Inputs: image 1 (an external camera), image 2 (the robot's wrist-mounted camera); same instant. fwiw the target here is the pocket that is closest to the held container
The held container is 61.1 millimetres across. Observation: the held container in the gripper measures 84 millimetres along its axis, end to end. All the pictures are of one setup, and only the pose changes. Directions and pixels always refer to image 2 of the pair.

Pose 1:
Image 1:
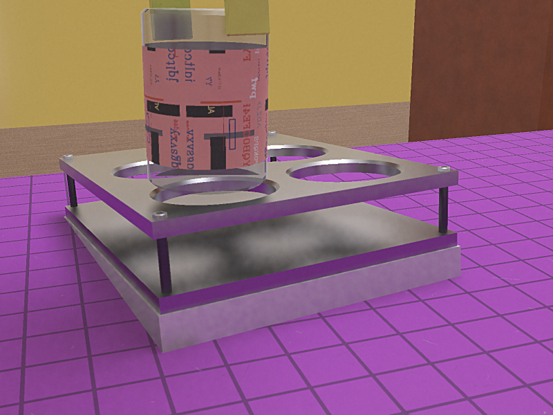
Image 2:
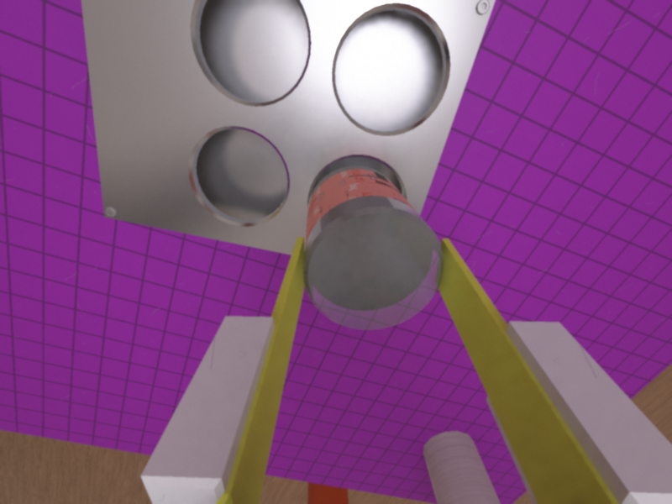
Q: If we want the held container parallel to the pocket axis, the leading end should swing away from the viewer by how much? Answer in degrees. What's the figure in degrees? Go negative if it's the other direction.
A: 0
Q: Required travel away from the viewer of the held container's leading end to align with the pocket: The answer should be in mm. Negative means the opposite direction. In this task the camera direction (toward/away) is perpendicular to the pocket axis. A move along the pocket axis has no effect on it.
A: -2.3
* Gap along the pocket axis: 5.6 mm

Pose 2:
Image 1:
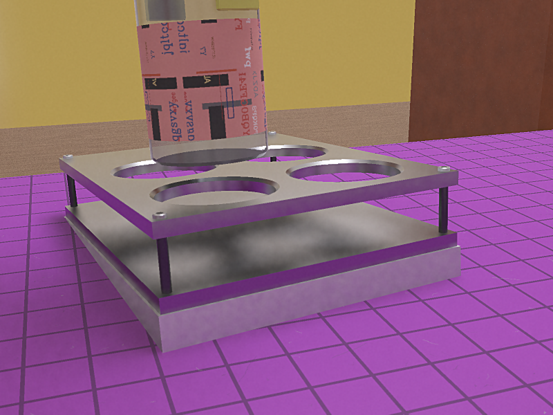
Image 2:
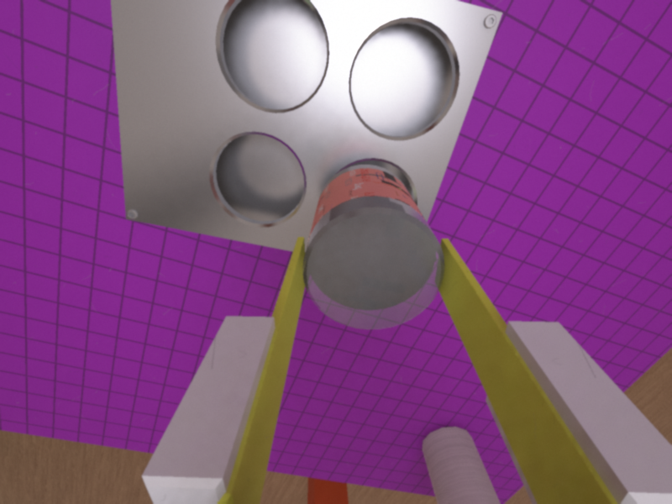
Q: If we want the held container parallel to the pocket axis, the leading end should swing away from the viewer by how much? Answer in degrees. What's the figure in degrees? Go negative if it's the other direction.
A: 0
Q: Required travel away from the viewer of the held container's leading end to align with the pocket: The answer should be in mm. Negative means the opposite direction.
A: 3.9
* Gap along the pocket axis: 16.2 mm

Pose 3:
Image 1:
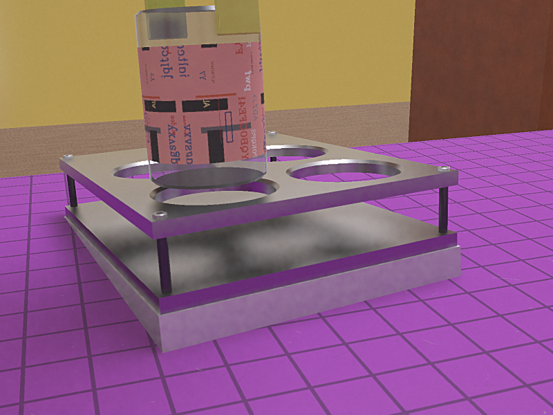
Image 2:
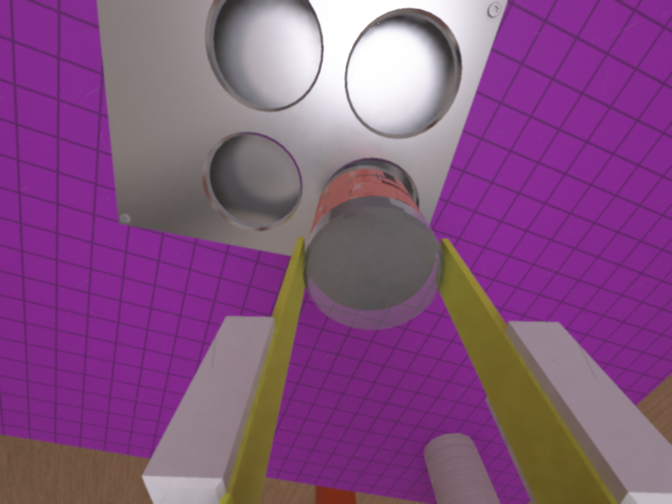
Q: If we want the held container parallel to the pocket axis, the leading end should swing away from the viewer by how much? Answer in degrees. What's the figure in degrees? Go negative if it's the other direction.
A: 0
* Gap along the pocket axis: 5.9 mm

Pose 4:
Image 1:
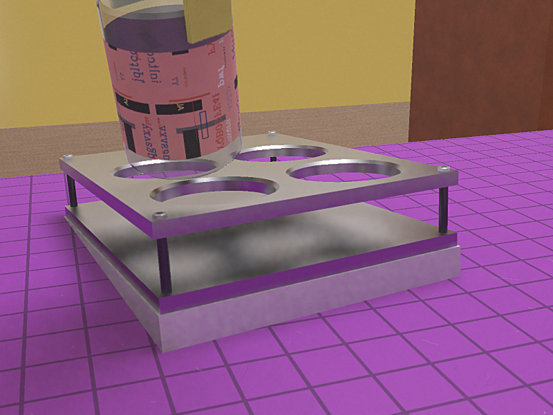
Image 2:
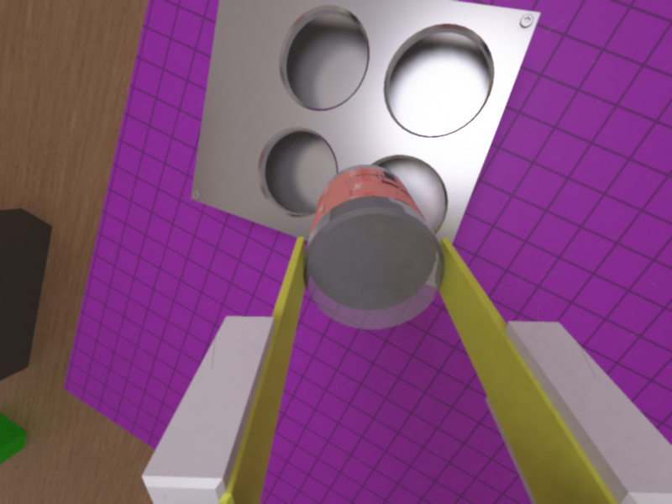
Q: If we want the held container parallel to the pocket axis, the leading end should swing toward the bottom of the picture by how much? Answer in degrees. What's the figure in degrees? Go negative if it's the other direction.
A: 15
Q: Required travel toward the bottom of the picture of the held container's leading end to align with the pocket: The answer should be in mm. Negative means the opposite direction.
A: -3.1
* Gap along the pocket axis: 19.5 mm

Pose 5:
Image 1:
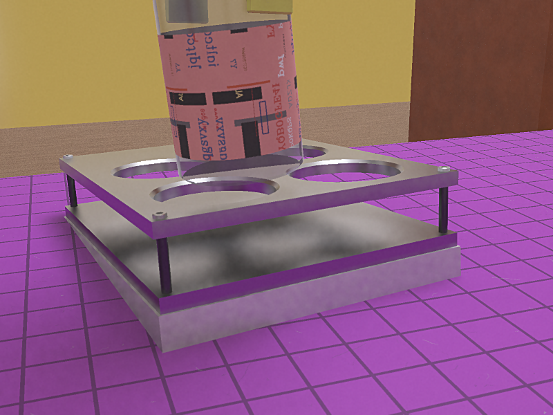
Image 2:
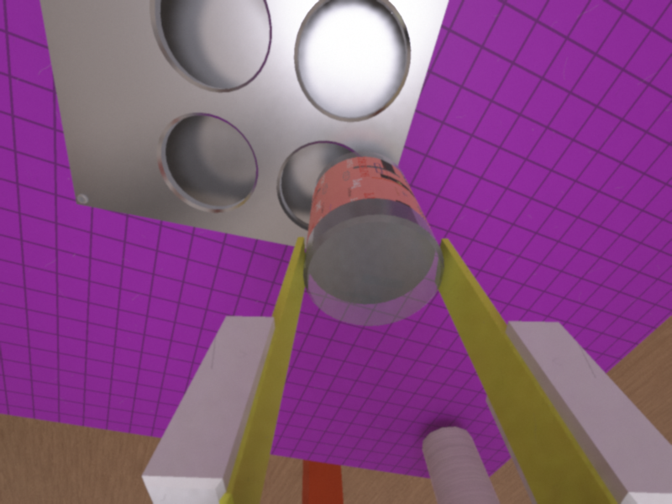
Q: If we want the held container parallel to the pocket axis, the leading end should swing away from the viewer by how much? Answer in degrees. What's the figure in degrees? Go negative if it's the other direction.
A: 5
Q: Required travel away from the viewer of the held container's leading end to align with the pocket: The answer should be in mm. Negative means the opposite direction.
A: 0.3
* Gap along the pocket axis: 13.3 mm

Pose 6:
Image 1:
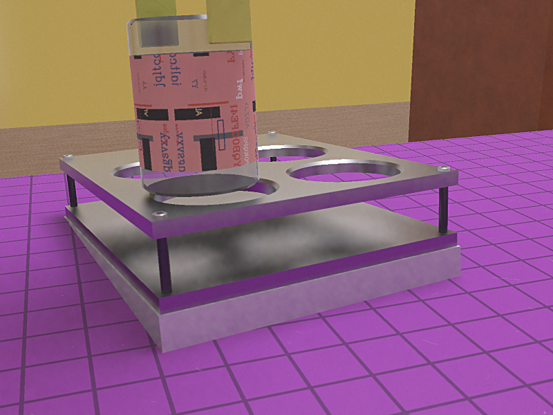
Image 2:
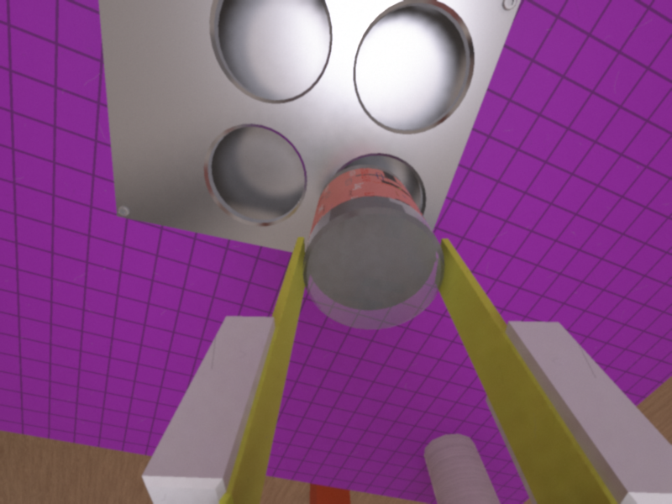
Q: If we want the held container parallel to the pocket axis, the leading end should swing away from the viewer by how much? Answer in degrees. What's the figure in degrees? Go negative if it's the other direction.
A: 0
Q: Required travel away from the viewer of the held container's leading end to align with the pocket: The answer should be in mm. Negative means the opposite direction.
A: -1.4
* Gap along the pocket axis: 2.2 mm
